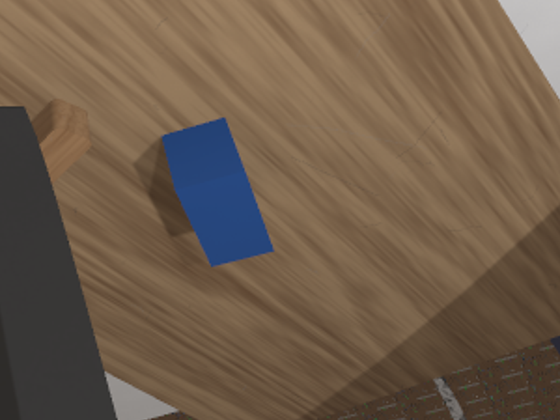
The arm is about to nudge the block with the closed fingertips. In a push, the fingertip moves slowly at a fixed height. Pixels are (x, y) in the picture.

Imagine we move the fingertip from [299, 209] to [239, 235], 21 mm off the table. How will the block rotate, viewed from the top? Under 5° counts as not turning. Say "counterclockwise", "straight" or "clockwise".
clockwise
